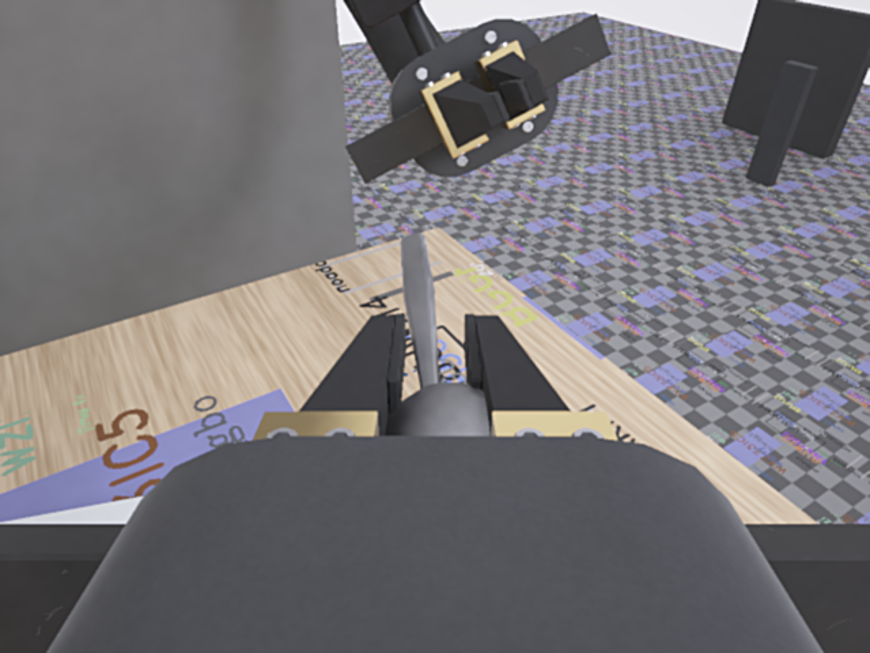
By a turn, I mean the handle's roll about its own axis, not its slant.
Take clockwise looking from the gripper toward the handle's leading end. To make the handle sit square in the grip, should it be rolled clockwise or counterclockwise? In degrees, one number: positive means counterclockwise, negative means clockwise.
-19
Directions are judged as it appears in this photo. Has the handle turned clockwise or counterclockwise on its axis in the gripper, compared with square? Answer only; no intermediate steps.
Counterclockwise
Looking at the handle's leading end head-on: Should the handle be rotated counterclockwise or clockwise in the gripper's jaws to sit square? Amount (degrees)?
Counterclockwise, 19°
